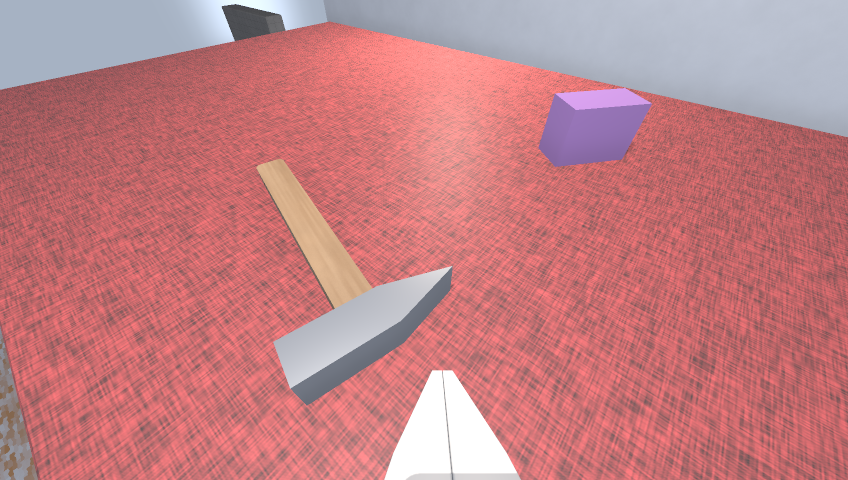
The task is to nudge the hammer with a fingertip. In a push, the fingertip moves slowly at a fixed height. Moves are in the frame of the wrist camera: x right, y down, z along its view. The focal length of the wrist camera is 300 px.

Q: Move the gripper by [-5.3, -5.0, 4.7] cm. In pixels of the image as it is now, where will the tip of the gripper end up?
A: [363, 278]

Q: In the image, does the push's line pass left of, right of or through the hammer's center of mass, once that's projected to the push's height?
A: Right of it

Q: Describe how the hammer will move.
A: It slides, and turns counterclockwise by about 35° (seen from above).

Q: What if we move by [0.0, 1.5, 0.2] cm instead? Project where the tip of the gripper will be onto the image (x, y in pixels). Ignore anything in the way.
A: [441, 404]
